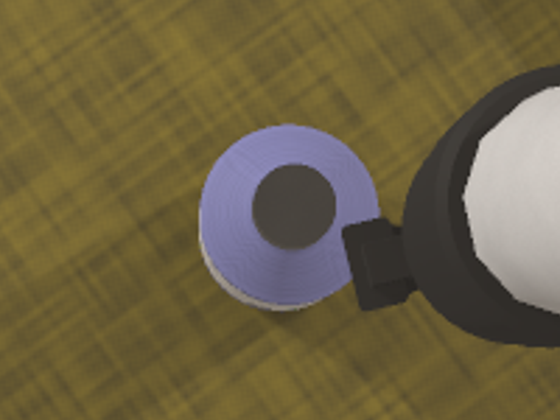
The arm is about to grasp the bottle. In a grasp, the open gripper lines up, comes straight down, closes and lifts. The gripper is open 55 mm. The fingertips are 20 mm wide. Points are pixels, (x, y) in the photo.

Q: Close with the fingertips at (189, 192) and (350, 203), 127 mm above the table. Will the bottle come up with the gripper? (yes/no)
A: yes
